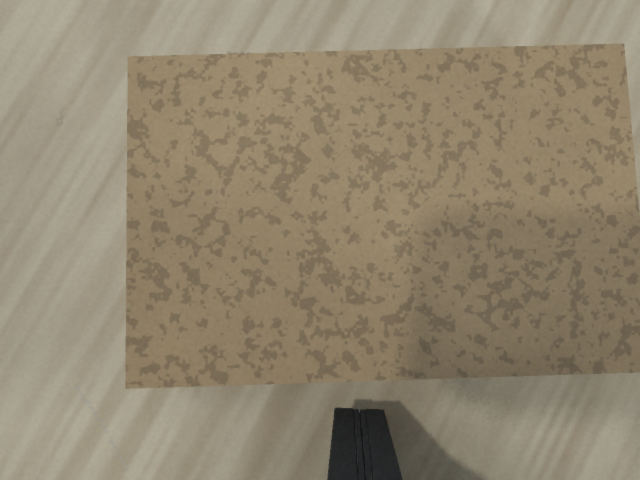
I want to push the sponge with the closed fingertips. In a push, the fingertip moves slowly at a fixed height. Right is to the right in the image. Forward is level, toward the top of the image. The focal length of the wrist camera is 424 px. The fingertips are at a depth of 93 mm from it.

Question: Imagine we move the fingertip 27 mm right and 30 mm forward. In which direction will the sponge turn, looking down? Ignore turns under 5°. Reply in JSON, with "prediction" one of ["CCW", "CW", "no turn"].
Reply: {"prediction": "CCW"}

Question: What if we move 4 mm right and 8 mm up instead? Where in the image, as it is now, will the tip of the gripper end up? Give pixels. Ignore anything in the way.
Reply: (382, 450)

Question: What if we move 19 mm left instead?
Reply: (268, 435)

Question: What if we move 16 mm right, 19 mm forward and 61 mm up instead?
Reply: (617, 471)
